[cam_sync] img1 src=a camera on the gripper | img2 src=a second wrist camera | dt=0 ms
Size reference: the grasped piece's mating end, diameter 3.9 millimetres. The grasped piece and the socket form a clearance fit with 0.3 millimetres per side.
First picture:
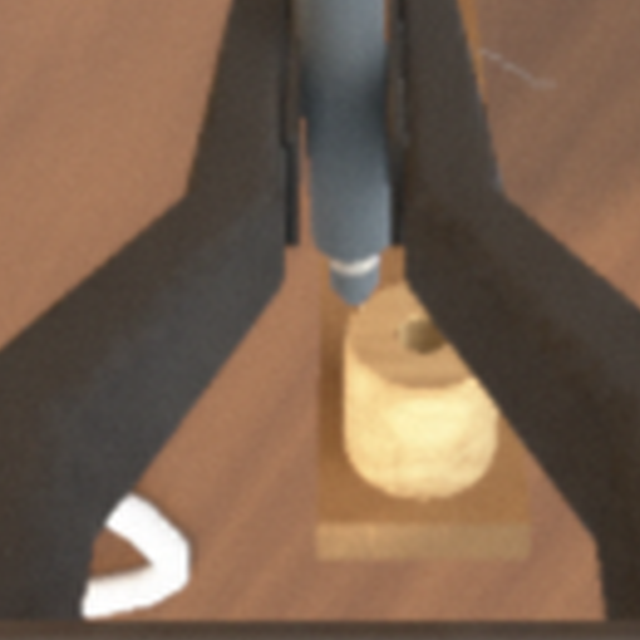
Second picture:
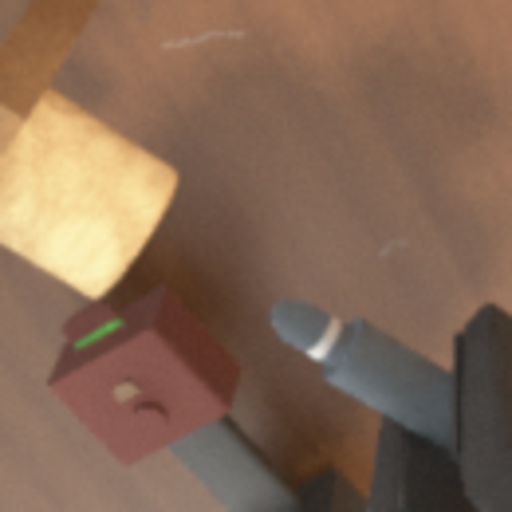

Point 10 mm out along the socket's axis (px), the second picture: (231, 295)
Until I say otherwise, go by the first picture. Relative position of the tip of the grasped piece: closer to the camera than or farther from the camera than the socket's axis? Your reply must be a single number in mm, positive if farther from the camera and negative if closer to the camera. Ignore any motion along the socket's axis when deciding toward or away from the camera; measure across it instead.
-7.6
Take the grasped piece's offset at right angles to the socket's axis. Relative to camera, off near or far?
Near
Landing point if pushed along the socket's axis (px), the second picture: (157, 232)
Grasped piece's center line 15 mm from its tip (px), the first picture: (347, 152)
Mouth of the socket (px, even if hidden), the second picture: (136, 235)
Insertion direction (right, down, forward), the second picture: [-0.78, -0.53, -0.35]
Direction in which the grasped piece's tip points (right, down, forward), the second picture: [-0.80, -0.50, -0.33]
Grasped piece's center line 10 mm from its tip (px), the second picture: (371, 365)
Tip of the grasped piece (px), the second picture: (275, 308)
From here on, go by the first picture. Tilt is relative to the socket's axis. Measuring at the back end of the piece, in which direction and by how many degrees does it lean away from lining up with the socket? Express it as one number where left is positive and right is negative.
+2°
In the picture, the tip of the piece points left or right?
right
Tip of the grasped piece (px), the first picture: (354, 297)
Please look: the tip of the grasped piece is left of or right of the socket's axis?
Left
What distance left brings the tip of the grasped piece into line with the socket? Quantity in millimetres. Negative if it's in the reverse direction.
-5.7
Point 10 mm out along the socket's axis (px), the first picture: (426, 248)
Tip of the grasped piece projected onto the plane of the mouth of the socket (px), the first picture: (354, 400)
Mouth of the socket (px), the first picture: (423, 333)
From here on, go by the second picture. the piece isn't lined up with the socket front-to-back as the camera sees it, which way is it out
forward, toward the camera
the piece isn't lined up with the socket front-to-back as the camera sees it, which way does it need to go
back, away from the camera
